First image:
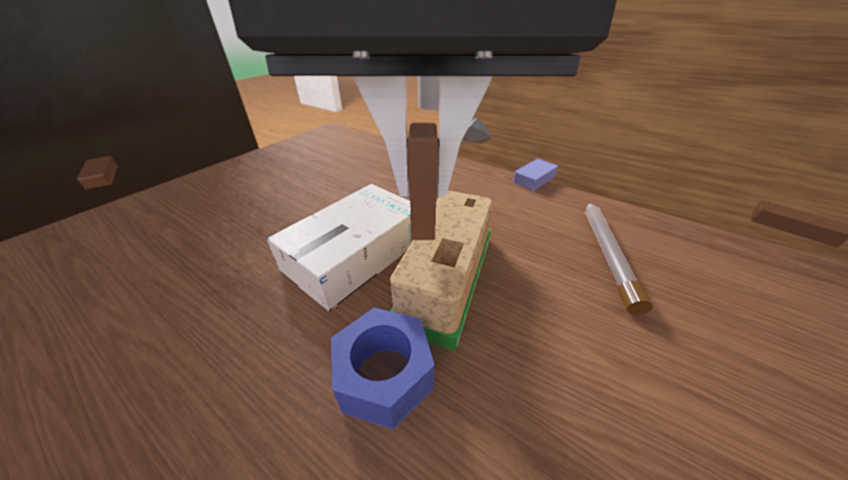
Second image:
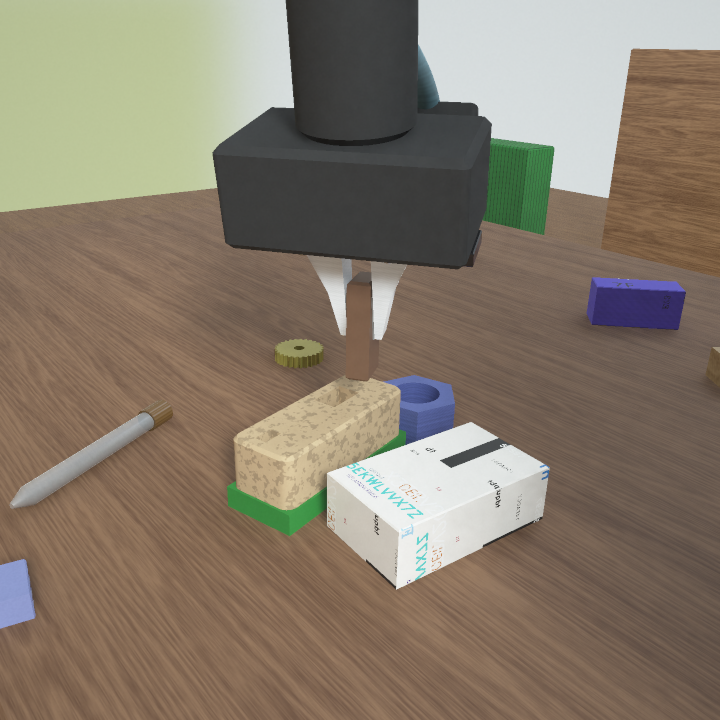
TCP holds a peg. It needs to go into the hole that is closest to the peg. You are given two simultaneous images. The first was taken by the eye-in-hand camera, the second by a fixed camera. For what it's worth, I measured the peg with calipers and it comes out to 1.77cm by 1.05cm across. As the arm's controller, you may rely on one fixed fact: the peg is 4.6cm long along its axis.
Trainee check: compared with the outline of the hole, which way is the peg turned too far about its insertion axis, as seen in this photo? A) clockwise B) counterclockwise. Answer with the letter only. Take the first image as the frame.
B
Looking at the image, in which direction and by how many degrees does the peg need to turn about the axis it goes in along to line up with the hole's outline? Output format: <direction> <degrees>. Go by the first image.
clockwise 20
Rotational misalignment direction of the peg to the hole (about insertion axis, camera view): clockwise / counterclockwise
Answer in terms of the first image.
counterclockwise
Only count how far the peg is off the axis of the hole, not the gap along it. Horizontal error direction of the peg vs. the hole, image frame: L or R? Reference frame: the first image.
L
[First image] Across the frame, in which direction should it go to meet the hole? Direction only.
right
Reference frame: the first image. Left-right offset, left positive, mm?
12.1 mm
